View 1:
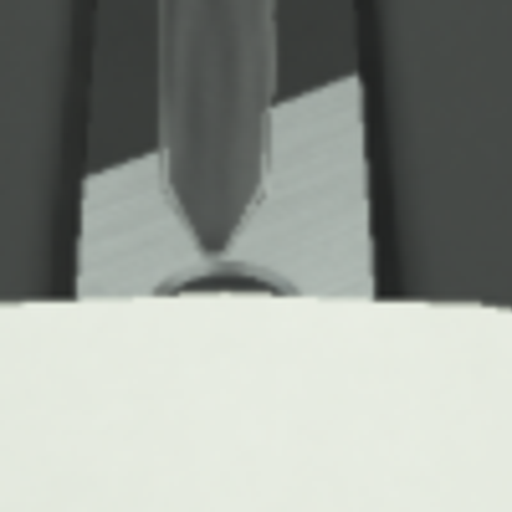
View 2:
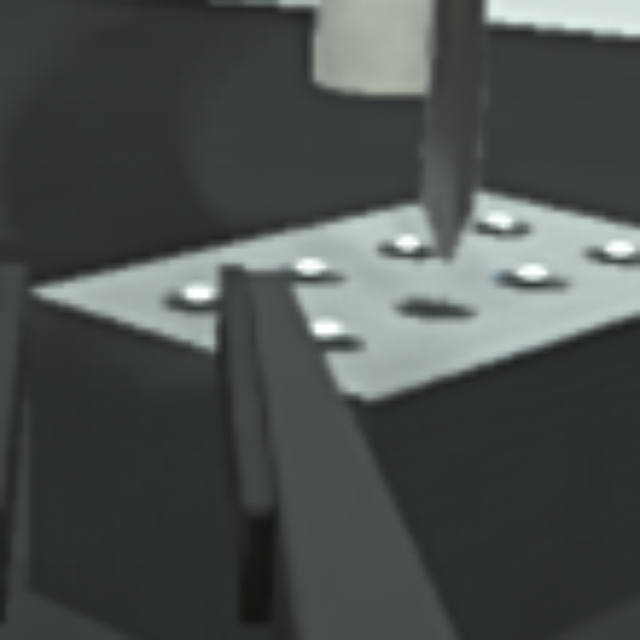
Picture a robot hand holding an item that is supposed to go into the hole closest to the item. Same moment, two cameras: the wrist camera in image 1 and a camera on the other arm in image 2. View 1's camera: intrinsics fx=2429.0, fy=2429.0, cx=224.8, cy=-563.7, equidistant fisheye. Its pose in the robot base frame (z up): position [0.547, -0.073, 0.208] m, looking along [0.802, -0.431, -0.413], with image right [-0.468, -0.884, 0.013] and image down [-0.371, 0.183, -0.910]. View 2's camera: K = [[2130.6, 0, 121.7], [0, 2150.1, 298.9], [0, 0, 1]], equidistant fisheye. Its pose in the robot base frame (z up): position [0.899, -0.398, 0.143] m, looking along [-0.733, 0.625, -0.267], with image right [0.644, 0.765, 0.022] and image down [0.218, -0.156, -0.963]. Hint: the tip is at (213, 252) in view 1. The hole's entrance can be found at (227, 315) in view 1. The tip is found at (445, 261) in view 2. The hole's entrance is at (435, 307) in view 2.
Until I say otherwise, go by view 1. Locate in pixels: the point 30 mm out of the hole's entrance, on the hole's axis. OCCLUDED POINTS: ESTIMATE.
(232, 58)
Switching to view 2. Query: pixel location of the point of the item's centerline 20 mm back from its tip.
(453, 137)
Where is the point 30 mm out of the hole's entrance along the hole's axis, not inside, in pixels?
(445, 122)
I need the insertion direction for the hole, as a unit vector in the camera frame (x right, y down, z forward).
[-0.02, 0.96, 0.27]
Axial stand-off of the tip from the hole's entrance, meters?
0.0076 m
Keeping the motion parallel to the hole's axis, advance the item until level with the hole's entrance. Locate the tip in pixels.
(442, 308)
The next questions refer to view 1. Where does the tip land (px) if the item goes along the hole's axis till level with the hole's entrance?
(212, 313)
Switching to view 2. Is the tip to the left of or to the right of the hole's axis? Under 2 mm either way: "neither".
neither
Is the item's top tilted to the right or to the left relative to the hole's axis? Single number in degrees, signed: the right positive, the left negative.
0
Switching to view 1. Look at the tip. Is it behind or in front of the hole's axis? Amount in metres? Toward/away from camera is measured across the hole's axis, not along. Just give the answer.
0.0003 m behind
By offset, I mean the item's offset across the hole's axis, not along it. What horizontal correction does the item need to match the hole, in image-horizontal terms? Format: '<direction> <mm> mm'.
right 1.3 mm
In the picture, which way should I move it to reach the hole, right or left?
right
